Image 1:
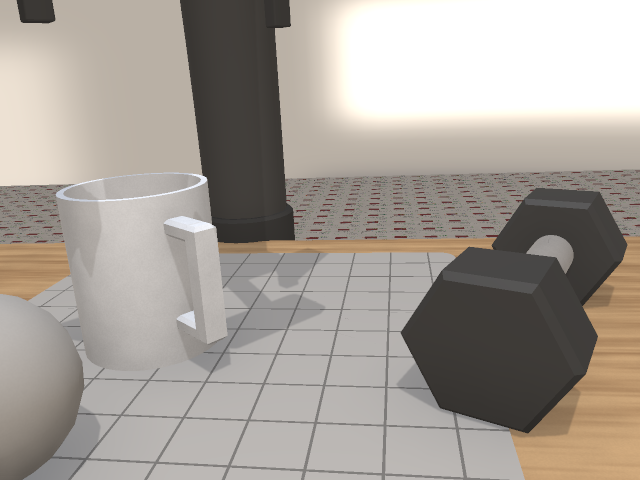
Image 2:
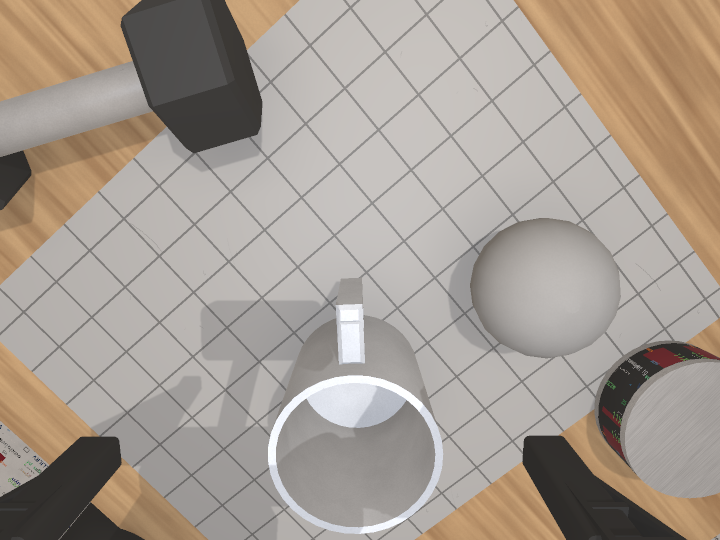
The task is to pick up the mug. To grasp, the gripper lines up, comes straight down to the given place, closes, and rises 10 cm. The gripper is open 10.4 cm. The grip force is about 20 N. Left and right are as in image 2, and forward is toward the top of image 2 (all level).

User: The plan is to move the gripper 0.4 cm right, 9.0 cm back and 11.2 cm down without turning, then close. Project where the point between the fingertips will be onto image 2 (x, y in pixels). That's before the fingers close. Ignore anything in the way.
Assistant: (348, 482)

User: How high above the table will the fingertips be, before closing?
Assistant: 5.5 cm

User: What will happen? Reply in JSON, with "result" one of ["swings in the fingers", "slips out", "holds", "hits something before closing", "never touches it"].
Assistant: {"result": "slips out"}
